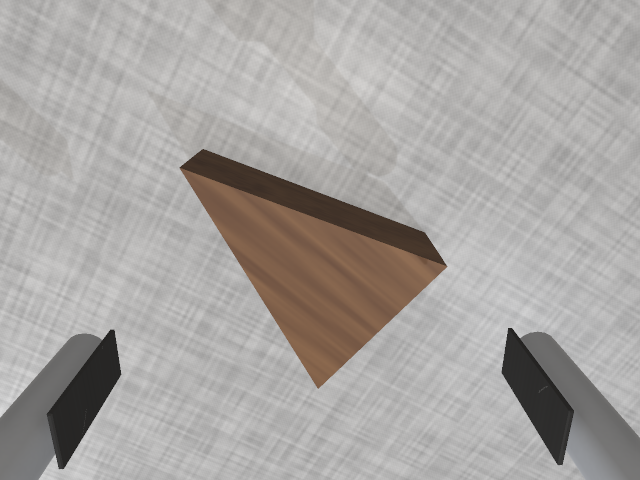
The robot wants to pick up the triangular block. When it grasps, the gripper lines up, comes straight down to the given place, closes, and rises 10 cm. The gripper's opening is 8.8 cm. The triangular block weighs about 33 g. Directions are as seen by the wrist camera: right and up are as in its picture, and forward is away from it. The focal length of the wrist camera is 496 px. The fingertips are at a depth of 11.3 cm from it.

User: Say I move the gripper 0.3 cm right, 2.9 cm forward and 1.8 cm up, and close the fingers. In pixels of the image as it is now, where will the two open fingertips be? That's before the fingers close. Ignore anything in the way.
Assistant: (170, 264) and (477, 263)

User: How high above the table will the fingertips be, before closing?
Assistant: 2.3 cm

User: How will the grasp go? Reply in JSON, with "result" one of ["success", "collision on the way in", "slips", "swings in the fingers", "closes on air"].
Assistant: {"result": "success"}
